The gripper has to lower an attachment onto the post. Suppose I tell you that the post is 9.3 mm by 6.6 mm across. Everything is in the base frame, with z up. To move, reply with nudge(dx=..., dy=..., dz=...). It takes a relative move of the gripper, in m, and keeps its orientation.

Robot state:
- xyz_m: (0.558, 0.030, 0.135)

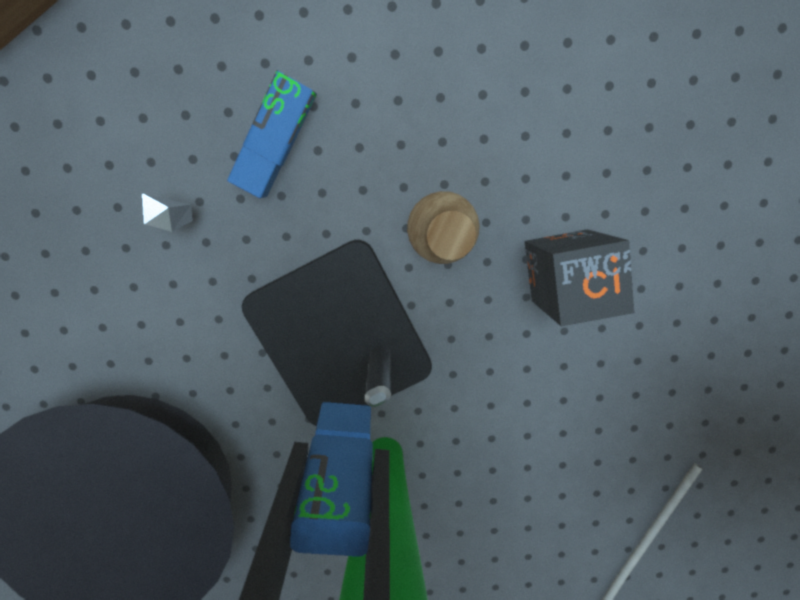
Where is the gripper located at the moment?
(0.558, 0.030, 0.135)
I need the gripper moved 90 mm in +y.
nudge(dx=0.000, dy=0.090, dz=0.000)
